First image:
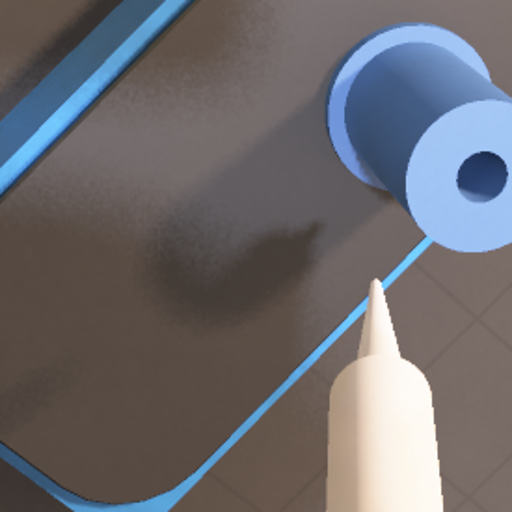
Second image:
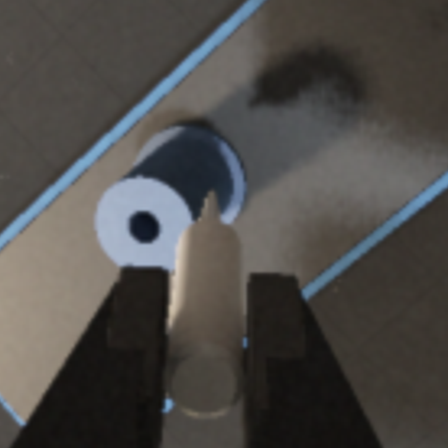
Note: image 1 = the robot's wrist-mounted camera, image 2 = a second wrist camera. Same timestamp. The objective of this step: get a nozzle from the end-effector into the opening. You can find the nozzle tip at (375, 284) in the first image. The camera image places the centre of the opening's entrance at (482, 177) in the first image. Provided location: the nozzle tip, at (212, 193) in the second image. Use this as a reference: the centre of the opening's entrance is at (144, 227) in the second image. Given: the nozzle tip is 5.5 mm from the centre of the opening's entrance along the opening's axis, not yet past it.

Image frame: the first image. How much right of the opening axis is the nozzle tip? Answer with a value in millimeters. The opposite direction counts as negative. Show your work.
Leading end at (375, 284), opening at (482, 177)
Gap along the axis ≈ 5.5 mm
Pushed straight in, it lands at (361, 264)
Its miss has a component of 121.0 px left
Scale that way ≈ 9.03 px/mm
Offset = 121.0 / 9.03 = 13.4 mm
So: -13.4
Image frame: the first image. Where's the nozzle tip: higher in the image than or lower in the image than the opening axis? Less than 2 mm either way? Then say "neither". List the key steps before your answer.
Leading end at (375, 284), opening at (482, 177)
Gap along the axis ≈ 5.5 mm
Pushed straight in, it lands at (361, 264)
Its miss has a component of 74.0 px down in the image
Scale that way ≈ 8.84 px/mm
Offset = 74.0 / 8.84 = 8.4 mm
So: lower
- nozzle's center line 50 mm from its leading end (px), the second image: (206, 318)
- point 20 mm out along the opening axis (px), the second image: (102, 268)
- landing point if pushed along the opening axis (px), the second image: (221, 183)
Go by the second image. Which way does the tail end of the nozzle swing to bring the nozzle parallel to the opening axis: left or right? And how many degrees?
left, 15 degrees
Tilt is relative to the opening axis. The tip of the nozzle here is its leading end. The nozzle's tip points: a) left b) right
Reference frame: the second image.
a
